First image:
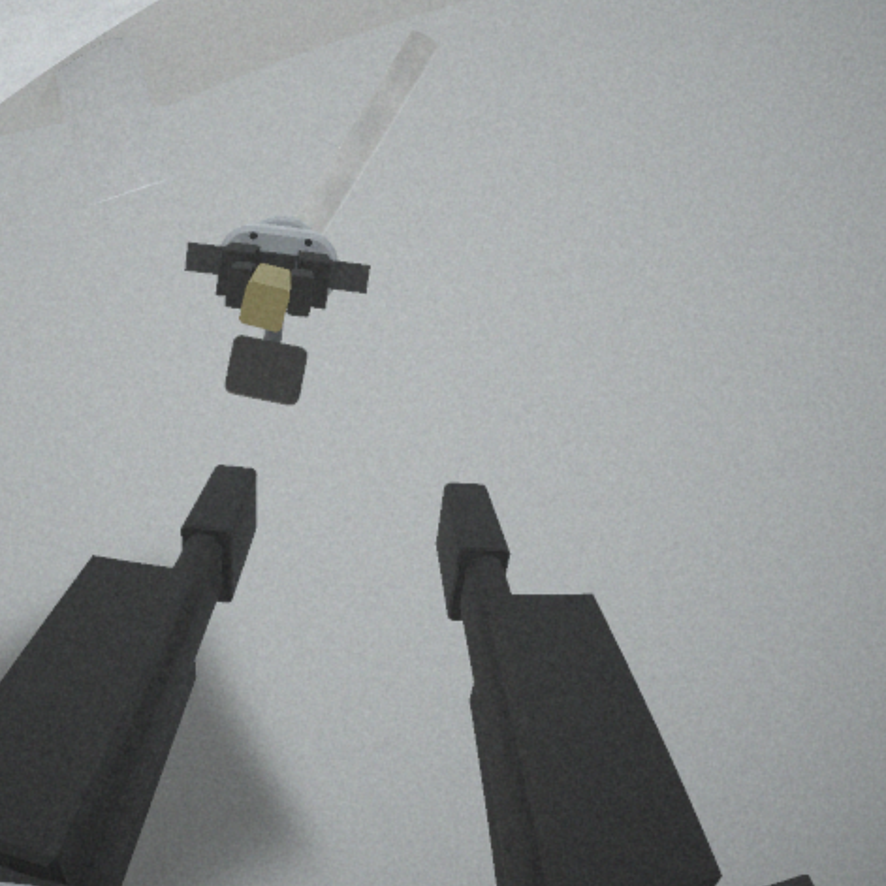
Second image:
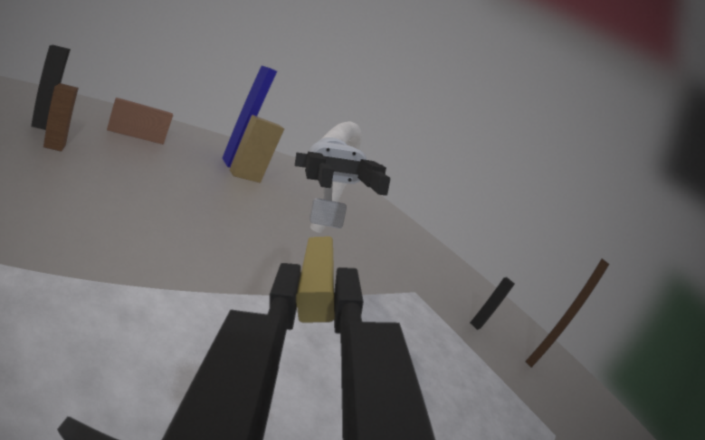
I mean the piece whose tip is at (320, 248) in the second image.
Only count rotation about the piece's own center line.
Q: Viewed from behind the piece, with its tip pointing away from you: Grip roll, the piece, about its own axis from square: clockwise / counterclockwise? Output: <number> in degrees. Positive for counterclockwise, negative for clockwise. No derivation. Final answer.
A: 7
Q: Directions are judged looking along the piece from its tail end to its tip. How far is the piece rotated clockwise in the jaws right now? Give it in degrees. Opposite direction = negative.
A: -7
